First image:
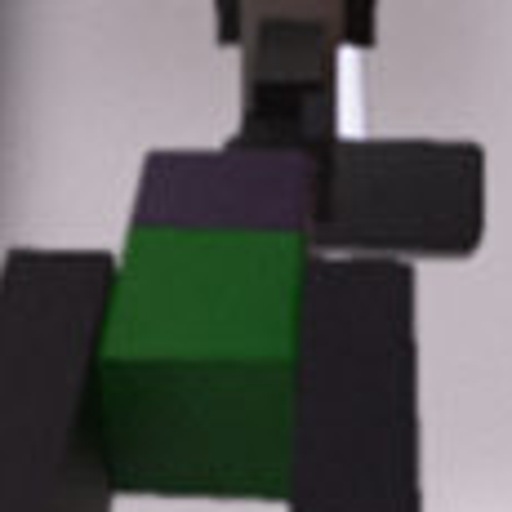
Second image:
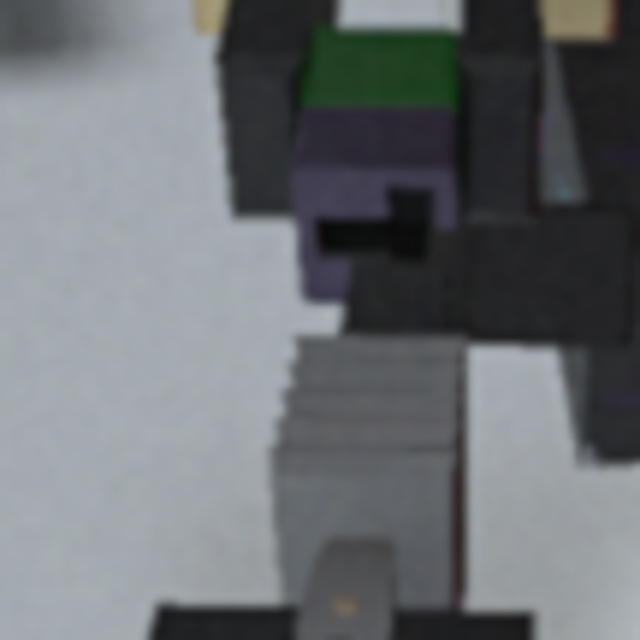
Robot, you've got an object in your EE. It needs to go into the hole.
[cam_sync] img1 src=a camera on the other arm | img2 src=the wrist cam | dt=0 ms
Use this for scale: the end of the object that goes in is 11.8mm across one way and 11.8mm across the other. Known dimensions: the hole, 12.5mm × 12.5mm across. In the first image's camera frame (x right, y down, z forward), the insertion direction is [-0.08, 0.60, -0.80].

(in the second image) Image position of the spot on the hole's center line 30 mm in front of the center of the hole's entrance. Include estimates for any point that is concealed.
(361, 404)
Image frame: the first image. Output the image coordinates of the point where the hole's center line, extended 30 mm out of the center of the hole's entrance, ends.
(250, 79)
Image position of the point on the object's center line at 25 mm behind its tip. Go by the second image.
(394, 403)
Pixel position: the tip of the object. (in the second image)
(411, 278)
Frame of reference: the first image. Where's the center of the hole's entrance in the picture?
(229, 219)
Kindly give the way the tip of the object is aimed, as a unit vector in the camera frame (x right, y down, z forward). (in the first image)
[-0.05, 0.49, -0.87]
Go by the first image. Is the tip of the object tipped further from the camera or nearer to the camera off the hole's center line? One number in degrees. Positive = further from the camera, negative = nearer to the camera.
-7
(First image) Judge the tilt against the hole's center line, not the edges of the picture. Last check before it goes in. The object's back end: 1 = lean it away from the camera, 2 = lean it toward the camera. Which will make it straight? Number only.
2
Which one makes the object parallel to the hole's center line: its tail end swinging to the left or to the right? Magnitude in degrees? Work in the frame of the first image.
1° right
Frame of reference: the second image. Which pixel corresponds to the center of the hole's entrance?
(375, 238)
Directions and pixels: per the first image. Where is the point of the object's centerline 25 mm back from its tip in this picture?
(289, 98)
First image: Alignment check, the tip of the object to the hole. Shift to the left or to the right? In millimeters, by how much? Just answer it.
5.5 mm left
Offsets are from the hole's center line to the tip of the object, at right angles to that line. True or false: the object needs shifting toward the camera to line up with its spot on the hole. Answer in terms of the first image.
True
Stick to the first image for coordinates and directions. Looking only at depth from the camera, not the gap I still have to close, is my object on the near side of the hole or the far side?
It's on the far side.
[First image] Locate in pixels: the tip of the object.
(283, 181)
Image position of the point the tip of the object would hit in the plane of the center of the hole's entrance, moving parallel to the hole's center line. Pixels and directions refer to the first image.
(274, 273)
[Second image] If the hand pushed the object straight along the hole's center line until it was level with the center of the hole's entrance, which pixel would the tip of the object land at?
(417, 184)
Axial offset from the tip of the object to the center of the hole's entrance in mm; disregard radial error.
18.1 mm
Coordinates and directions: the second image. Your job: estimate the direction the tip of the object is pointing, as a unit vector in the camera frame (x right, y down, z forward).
[0.03, -0.59, 0.81]
